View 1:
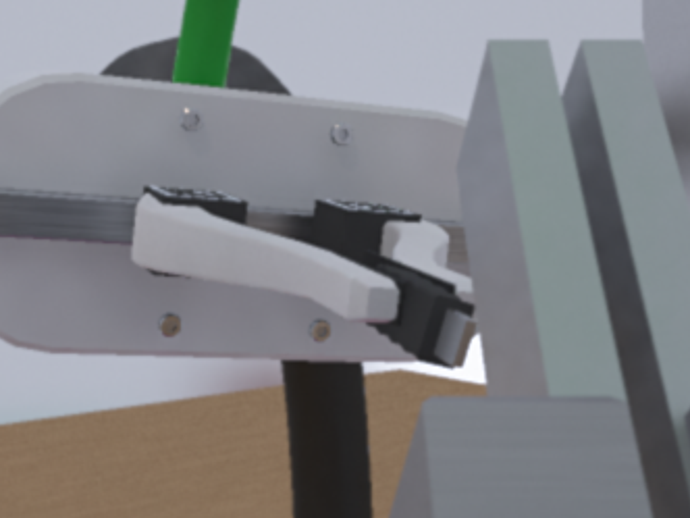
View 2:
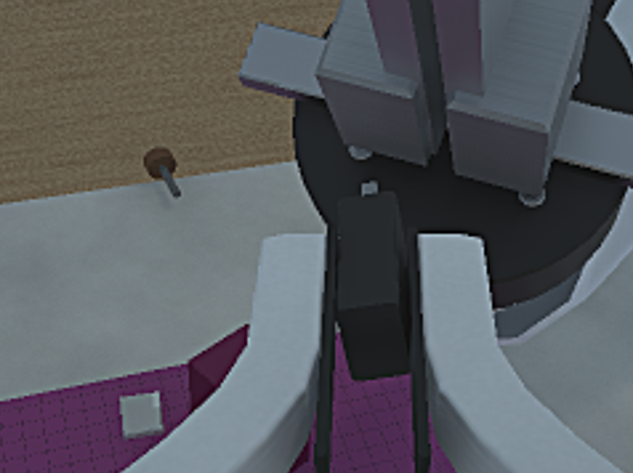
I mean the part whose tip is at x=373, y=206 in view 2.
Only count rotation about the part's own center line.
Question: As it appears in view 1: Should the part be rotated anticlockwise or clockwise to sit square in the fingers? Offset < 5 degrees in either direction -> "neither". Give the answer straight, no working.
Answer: anticlockwise
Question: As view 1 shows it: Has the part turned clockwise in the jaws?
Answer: yes
